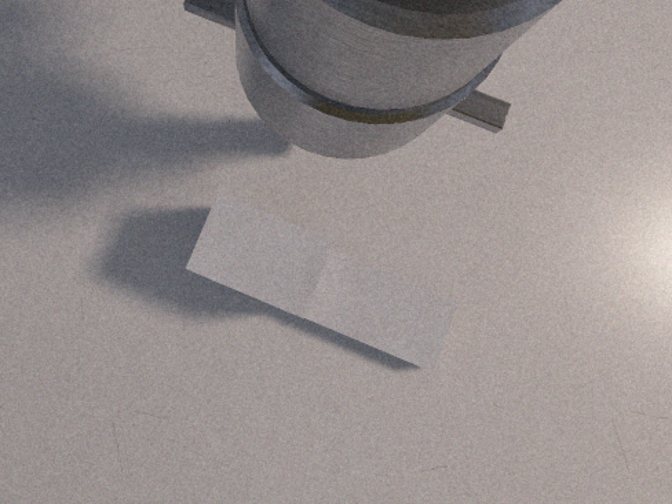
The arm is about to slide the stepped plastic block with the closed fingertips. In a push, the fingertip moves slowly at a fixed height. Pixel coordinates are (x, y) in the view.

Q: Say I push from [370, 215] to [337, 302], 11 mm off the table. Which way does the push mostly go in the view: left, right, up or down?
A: down

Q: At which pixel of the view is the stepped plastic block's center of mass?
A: [292, 271]

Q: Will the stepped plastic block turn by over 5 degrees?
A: Yes
